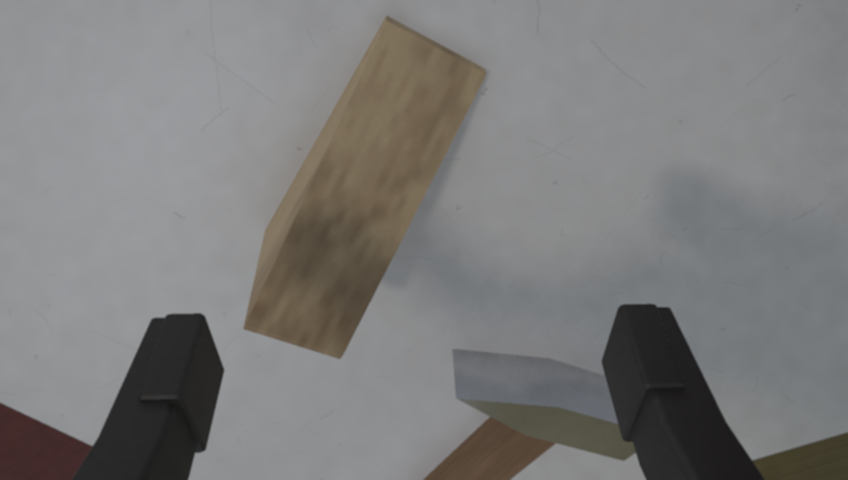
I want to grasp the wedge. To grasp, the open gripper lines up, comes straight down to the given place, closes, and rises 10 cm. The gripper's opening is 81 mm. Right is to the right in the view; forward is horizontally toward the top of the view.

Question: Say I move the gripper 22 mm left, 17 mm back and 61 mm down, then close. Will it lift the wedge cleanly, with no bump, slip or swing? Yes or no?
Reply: Yes
